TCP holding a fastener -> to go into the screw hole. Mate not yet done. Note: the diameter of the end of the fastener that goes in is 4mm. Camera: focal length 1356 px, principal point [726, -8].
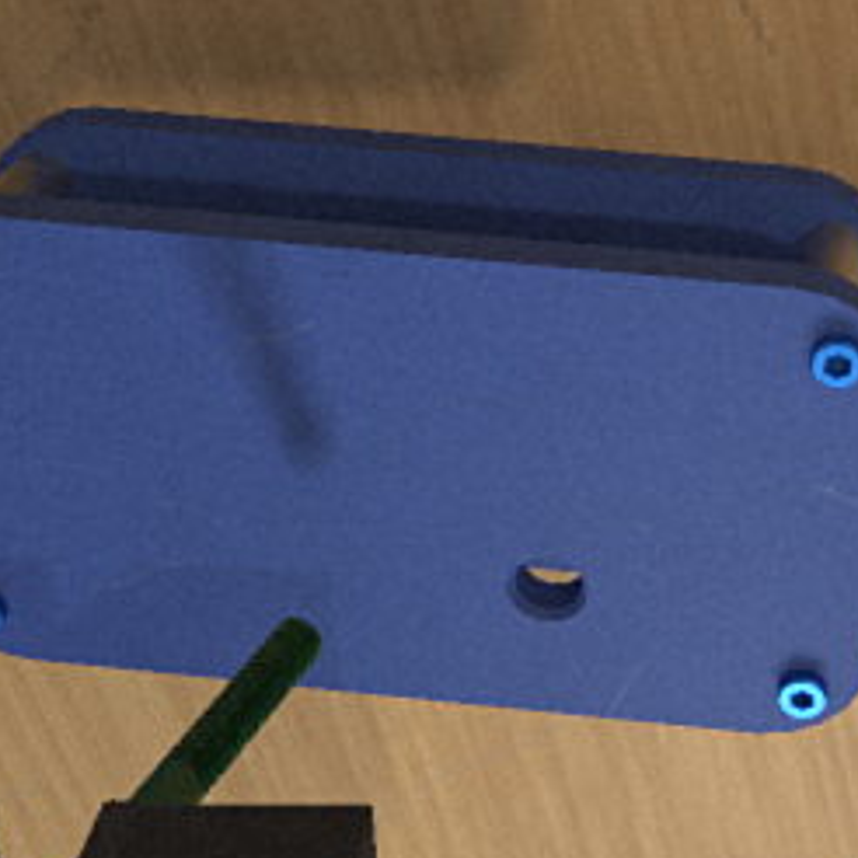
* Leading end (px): [302, 636]
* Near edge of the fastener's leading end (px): [307, 619]
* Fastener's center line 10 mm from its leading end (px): [214, 741]
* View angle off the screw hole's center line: 45°
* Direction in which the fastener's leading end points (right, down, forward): [0.33, -0.30, 0.90]
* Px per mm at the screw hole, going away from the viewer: 9.7
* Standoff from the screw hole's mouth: 7.9 mm
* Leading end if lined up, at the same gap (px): [527, 666]
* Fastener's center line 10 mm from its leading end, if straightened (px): [250, 750]
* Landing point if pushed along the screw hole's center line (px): [336, 560]
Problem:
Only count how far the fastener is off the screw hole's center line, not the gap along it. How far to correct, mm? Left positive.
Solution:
-16.8 mm
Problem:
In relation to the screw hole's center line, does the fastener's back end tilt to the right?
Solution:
No
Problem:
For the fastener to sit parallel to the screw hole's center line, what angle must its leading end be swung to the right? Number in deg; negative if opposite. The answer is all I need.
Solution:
-15
